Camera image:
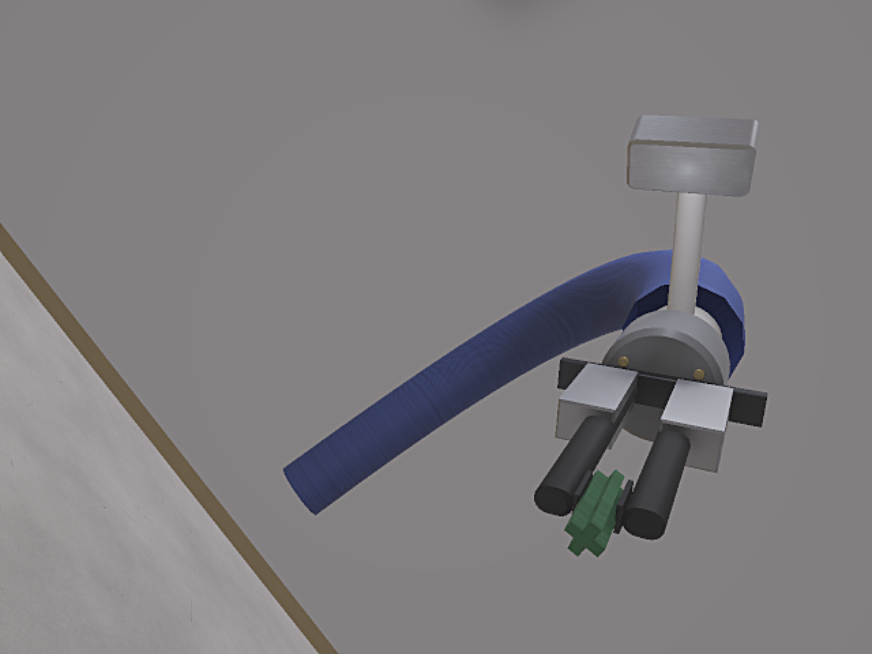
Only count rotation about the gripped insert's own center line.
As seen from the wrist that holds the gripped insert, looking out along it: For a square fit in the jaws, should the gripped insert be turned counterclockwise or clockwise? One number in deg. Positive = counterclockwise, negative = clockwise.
-30
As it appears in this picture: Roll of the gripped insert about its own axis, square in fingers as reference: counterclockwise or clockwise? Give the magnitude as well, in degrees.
30 deg clockwise
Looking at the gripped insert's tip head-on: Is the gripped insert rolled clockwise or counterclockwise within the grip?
Clockwise
